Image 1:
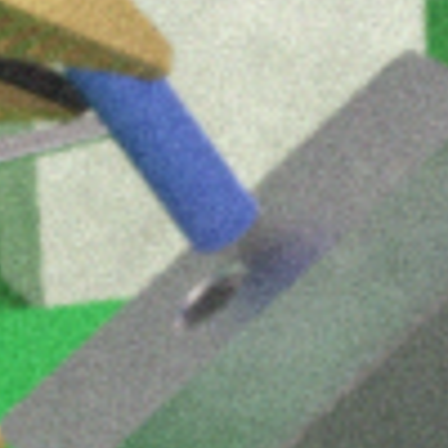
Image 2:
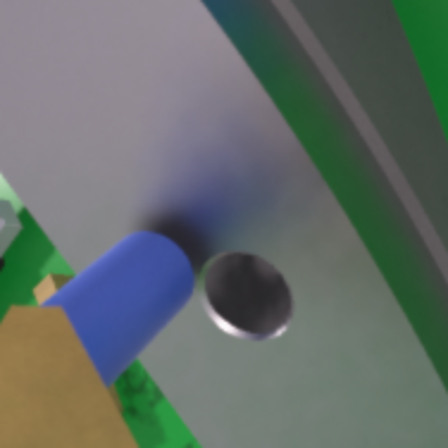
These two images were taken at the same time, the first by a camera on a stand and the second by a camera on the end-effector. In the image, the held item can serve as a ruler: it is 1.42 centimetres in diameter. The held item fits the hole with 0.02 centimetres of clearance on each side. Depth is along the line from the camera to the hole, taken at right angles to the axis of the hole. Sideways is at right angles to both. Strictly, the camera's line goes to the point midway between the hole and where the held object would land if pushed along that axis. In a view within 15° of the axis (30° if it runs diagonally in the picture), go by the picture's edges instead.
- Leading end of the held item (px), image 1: (225, 227)
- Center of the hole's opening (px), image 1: (210, 297)
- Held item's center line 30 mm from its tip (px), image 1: (134, 100)
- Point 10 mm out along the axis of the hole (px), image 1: (175, 256)
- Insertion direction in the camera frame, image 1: [0.62, 0.75, 0.23]
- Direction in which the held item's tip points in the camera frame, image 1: [0.55, 0.79, 0.29]
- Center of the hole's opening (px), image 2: (245, 296)
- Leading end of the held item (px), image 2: (152, 273)
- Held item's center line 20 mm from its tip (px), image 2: (87, 333)
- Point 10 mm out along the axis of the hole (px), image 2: (220, 331)
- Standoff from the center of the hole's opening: 4.4 mm
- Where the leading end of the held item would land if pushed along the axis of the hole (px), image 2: (164, 260)
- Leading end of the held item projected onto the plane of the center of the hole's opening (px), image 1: (240, 244)
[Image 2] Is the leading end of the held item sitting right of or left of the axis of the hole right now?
Left
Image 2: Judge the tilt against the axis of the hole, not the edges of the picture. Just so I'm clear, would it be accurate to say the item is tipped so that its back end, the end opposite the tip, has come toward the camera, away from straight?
Yes
